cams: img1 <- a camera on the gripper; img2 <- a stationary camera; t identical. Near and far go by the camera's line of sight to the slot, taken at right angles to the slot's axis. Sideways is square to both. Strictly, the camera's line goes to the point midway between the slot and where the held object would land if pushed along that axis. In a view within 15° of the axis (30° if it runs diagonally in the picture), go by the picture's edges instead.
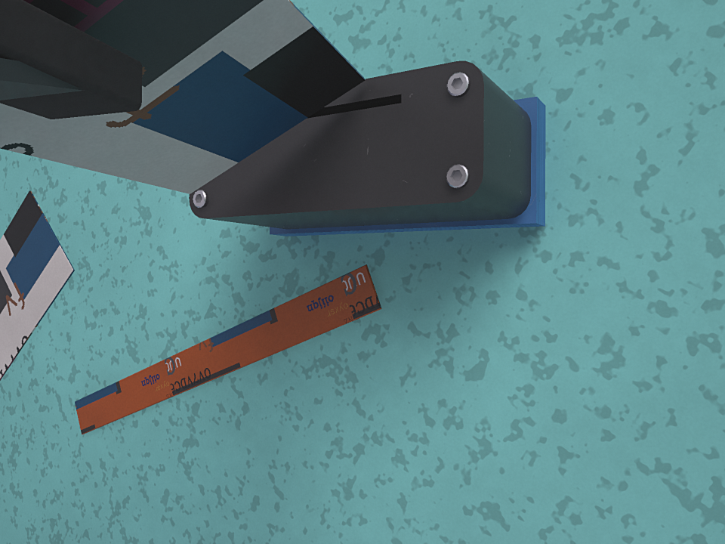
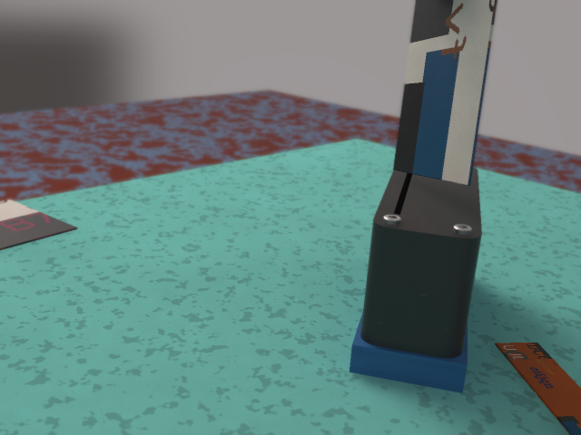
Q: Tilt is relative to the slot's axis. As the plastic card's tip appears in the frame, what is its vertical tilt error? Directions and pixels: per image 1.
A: Tip tilted down

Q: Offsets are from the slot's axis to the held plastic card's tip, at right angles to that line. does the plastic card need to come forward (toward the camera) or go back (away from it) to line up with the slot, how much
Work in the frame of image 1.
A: forward, 1.6 mm

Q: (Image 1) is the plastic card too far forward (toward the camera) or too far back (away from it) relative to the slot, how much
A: too far back, 1.6 mm

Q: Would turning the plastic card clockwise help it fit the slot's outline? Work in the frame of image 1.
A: Yes.

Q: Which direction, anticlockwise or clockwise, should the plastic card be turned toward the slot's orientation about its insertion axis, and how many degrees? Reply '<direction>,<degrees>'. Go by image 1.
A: clockwise,28

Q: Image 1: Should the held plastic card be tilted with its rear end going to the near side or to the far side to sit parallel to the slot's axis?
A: far side

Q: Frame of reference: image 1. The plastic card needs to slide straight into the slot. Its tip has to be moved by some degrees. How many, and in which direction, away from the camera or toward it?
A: 11 degrees, toward the camera.

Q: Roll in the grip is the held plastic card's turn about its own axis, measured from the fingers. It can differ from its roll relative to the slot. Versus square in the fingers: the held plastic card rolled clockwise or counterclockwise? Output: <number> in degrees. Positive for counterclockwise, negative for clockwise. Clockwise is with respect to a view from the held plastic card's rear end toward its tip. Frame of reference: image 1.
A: 28
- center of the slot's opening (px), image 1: (304, 114)
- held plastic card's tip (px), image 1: (272, 138)
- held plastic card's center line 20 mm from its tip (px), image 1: (230, 117)
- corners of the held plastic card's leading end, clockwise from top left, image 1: (193, 188), (359, 80), (360, 83), (194, 191)
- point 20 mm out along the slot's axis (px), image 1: (251, 92)
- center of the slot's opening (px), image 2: (404, 190)
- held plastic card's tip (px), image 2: (427, 177)
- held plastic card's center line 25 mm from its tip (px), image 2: (437, 99)
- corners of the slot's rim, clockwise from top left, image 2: (407, 170), (413, 171), (400, 214), (393, 213)
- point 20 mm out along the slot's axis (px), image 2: (411, 131)
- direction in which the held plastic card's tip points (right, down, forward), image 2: [-0.11, 0.99, 0.12]
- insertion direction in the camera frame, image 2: [-0.06, 0.94, 0.32]
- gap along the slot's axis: 0.67 cm
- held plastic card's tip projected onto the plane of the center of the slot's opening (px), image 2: (424, 196)
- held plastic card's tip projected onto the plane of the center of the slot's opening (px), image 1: (289, 144)

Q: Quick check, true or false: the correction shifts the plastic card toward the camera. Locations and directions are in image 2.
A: False

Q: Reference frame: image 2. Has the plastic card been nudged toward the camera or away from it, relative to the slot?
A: Toward it
